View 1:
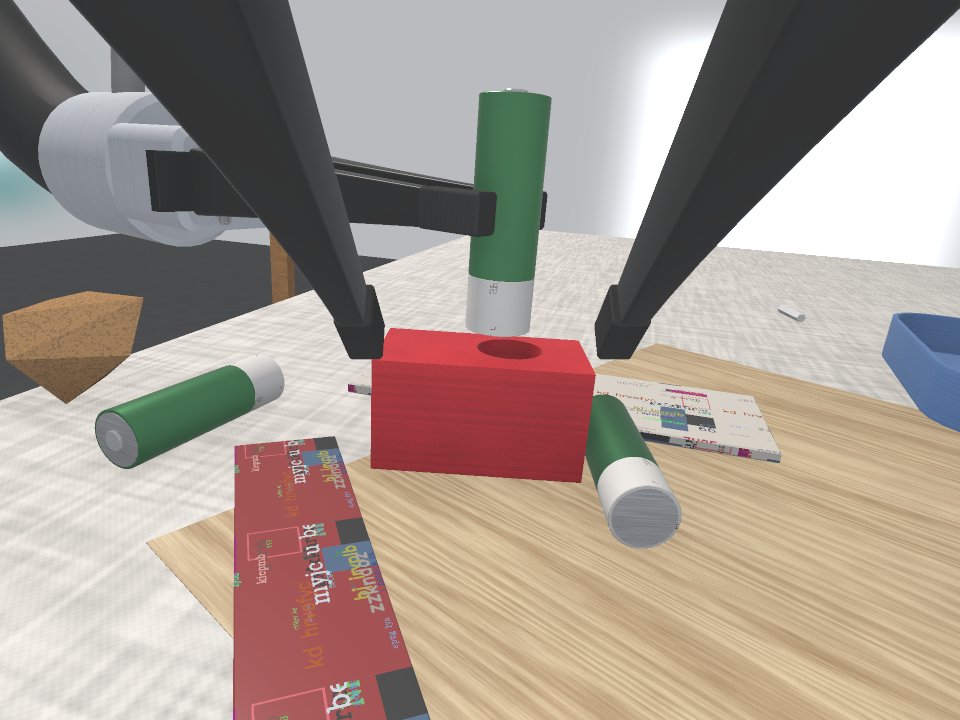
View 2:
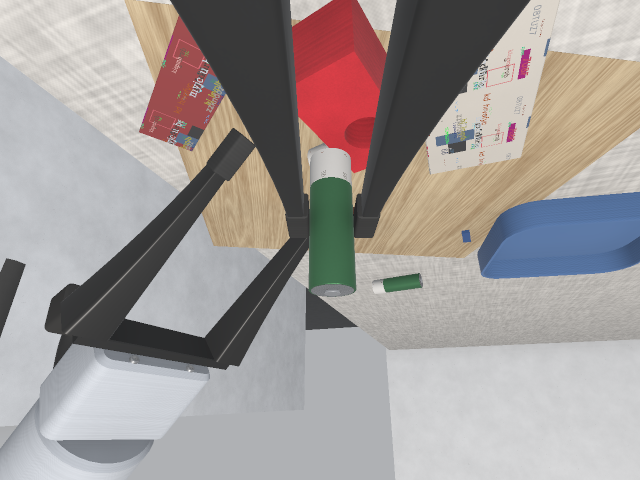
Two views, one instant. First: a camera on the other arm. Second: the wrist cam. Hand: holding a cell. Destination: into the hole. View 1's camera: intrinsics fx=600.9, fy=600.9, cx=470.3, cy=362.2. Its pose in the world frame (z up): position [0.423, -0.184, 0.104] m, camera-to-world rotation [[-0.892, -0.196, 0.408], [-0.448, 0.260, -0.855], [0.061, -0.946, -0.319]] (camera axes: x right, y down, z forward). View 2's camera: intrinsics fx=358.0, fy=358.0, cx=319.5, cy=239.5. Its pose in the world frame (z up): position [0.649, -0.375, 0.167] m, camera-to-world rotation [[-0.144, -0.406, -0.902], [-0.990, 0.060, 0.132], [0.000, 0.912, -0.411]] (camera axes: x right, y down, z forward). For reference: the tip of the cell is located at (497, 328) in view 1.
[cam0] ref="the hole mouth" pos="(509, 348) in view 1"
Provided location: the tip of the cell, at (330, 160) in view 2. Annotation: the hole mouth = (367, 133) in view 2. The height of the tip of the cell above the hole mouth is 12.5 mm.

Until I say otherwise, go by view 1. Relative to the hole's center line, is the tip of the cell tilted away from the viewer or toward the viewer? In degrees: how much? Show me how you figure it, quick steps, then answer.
If it were straight, the cell would be seen about 75° from end-on
It's seen about 75° from end-on
Its rear end leans 75 - 75 = 0°
=> 0°

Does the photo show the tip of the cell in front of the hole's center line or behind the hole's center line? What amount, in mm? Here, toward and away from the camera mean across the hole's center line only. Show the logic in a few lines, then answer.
View 1: tip at (497, 328), hole at (509, 348)
View 2: tip at (330, 160), hole at (367, 133)
Let g be the gap along the axis, d the offset away from view 1's camera, and s the offset to the right in view 1
s ≈ -4.8 mm
In view 1 it looks 6.3 mm out along the axis: 0.96 g + 0.29 d = 6.3
In view 2 it looks -19.8 mm across the axis (right is positive): 0.93 d + 0.36 s = -19.8
Solving: g = 12.4 mm, d = -19.4 mm
=> 19.4 mm in front

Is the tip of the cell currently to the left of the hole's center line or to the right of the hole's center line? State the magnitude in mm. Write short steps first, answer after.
Tip at (497, 328), hole at (509, 348)
Gap along the axis ≈ 12.5 mm
Pushed straight in, it lands at (494, 364)
Its miss has a component of 13.9 px to the left
Scale that way ≈ 2.88 px/mm
Offset = 13.9 / 2.88 = 4.8 mm
=> 4.8 mm left

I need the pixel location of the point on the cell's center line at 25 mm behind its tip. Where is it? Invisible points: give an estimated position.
(503, 251)

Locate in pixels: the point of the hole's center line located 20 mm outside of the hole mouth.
(514, 294)

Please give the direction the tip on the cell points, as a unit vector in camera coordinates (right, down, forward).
[-0.06, 0.95, 0.32]

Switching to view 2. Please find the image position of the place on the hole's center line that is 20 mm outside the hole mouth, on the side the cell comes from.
(369, 165)

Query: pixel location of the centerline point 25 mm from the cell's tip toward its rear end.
(331, 202)

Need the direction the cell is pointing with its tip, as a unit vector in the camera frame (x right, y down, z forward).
[0.00, -0.91, 0.41]

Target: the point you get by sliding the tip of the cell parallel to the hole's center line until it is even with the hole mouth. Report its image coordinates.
(330, 141)

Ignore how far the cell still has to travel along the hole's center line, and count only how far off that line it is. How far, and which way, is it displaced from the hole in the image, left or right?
19.6 mm left

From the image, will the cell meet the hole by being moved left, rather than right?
No

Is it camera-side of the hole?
No.
